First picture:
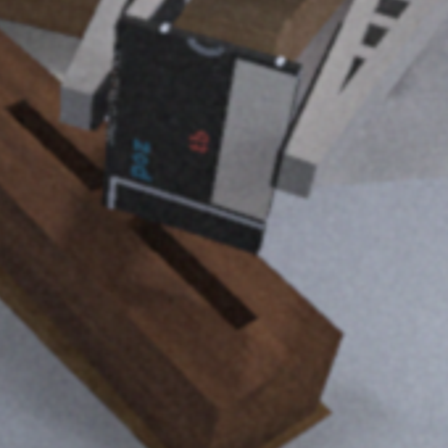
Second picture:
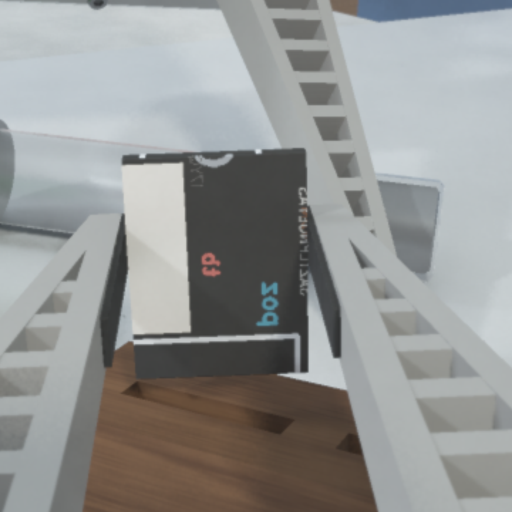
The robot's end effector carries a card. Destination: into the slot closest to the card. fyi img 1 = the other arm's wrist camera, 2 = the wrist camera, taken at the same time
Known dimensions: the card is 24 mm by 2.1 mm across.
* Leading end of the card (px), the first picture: (180, 226)
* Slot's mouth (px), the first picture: (189, 268)
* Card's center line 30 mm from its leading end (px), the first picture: (206, 53)
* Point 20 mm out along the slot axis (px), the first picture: (206, 164)
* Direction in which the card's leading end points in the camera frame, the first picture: [-0.10, 0.61, 0.79]
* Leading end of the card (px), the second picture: (222, 373)
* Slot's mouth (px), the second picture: (205, 406)
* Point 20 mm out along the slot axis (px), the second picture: (198, 276)
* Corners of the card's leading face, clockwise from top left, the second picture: (136, 373), (307, 366), (308, 373), (135, 380)
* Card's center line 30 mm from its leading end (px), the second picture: (214, 167)
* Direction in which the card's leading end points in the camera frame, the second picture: [0.04, 0.95, 0.32]
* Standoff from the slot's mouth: 6.0 mm
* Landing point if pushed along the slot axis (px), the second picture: (223, 411)
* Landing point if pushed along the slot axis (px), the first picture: (176, 255)

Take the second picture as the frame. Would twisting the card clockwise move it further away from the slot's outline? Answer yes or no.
No

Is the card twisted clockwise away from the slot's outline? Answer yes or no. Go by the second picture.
No

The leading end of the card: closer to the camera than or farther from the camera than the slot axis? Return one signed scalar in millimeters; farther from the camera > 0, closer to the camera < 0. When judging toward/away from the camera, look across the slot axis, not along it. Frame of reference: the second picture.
-1.7

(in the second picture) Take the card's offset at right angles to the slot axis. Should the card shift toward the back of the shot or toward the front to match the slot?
Toward the back

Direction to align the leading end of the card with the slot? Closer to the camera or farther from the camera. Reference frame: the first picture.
Closer

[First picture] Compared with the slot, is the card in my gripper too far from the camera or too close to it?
It's too far from the camera.
